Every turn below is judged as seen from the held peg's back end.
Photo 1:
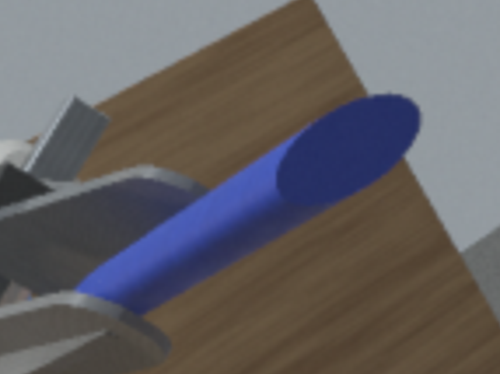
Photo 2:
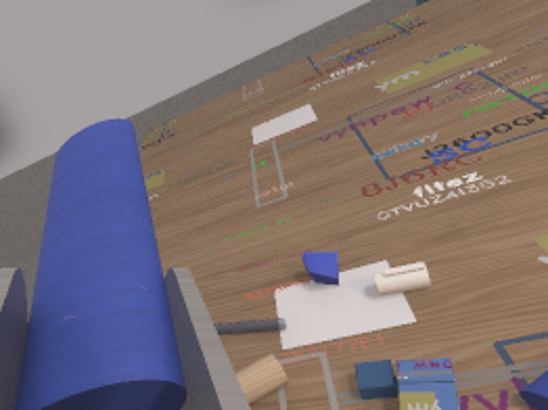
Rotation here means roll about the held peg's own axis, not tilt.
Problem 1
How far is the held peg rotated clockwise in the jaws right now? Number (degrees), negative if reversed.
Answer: -28.5
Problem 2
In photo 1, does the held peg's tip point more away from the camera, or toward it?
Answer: toward
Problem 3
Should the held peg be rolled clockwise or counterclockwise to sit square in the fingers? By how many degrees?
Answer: clockwise, 28.5°
